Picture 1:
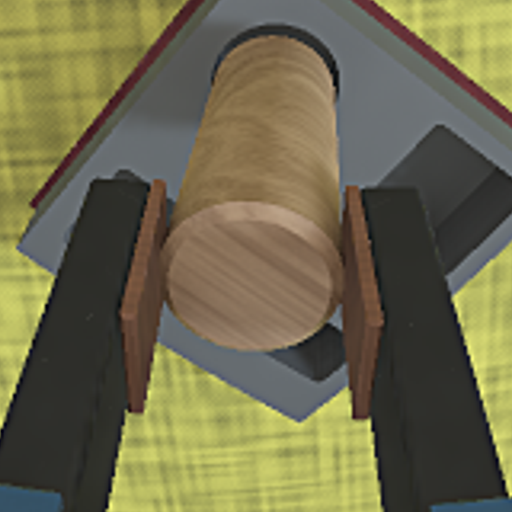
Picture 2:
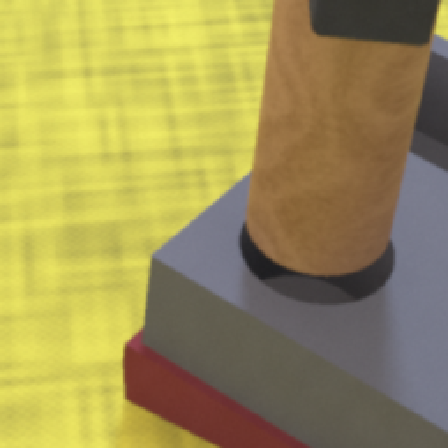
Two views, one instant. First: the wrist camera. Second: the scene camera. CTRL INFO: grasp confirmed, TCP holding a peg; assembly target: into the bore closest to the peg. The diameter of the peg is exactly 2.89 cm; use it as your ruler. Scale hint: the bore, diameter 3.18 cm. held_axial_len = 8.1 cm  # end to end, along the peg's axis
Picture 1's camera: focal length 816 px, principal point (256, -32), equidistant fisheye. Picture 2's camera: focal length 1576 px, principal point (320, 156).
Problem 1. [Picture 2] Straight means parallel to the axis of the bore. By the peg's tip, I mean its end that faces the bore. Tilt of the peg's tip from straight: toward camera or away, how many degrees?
Away, 1.9°
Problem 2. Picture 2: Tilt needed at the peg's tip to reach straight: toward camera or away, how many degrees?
Toward, 1.9°
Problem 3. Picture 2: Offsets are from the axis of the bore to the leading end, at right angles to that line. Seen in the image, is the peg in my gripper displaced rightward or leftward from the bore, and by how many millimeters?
Leftward, 0.8 mm
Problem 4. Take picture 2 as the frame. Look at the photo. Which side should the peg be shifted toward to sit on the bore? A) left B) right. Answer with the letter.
B
